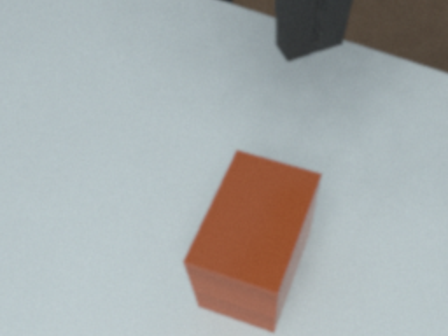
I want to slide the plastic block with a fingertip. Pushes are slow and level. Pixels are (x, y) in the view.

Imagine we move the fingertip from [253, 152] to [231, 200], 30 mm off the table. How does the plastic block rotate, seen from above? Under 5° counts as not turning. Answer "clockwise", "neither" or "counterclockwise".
counterclockwise
